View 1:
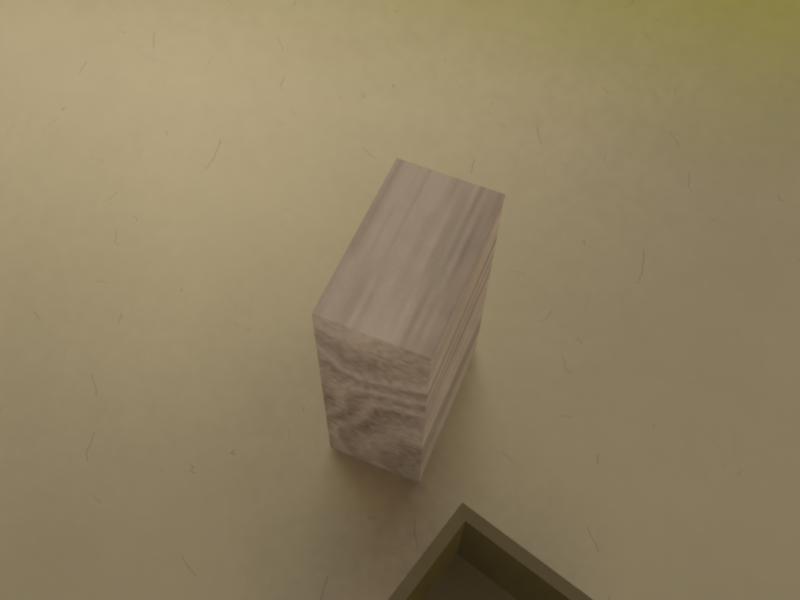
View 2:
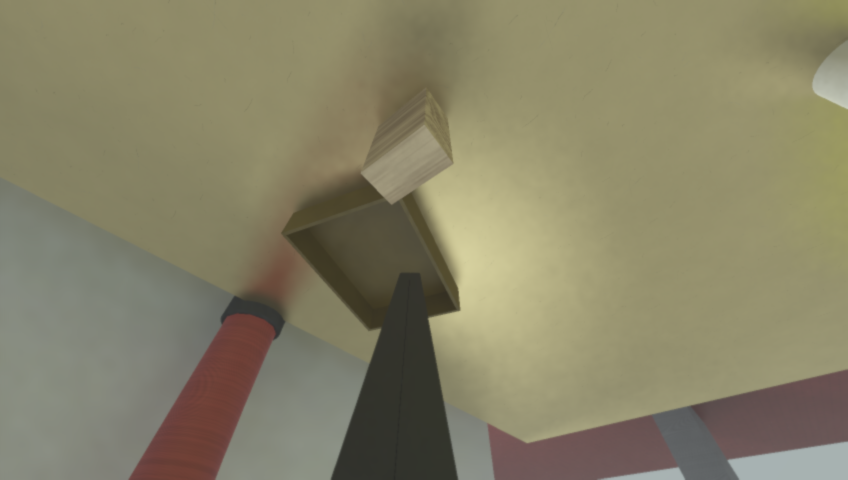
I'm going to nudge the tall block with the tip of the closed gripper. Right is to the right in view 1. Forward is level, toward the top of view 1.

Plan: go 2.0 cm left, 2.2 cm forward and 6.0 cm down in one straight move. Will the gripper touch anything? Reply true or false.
false
